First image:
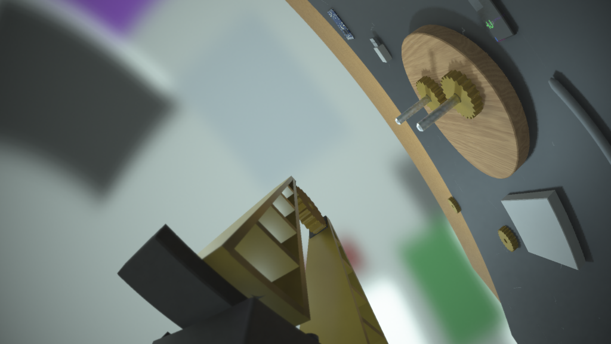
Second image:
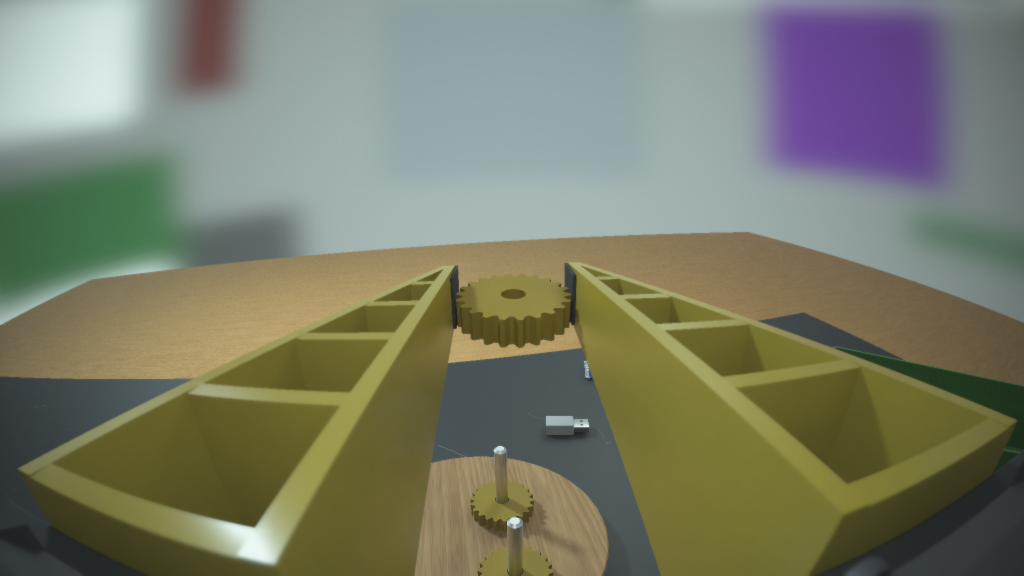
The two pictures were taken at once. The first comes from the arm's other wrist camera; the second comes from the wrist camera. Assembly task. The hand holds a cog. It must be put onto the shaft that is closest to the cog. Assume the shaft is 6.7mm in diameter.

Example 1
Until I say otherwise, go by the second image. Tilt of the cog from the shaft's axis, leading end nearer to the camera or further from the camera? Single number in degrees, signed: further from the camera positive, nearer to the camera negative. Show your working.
Leading end at x=513, y=319
10 mm back along its center line: x=513, y=290
If it were straight, that would be at x=513, y=288
The difference has a component of 1.0 px nearer to the camera
At about 0.93 px/mm, that's 1.0 / 0.93 = 1.1 mm
Its rear end leans asin(1.1 / 10) = 6° that way, so its leading end points further from the camera
Answer: 6
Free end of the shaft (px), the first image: x=418, y=128
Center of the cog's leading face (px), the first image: x=311, y=205
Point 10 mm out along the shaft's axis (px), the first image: x=407, y=137
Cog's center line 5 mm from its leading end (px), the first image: x=305, y=210
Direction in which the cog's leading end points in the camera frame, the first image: [0.78, -0.61, -0.11]
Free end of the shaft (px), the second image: x=514, y=520
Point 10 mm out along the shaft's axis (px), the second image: x=514, y=504
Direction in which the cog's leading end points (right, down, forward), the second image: [0.01, 0.93, 0.38]
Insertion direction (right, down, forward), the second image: [0.02, 0.96, 0.28]
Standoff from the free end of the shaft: 90.2 mm
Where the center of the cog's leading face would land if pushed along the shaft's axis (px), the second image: x=516, y=520
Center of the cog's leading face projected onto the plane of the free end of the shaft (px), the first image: x=417, y=127

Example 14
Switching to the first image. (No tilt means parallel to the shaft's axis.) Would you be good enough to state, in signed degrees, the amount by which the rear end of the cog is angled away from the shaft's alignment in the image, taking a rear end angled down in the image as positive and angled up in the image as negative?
+2°
